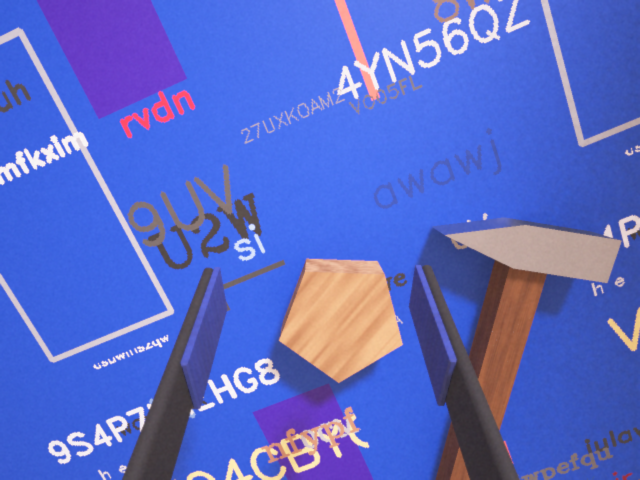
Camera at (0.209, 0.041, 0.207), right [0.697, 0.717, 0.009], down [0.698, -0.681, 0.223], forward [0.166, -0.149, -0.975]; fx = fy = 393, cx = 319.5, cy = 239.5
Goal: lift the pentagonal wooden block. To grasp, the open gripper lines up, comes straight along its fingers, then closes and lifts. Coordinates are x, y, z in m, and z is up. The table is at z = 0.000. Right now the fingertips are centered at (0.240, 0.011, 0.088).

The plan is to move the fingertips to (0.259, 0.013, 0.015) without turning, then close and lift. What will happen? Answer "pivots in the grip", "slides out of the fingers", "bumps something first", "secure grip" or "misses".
secure grip
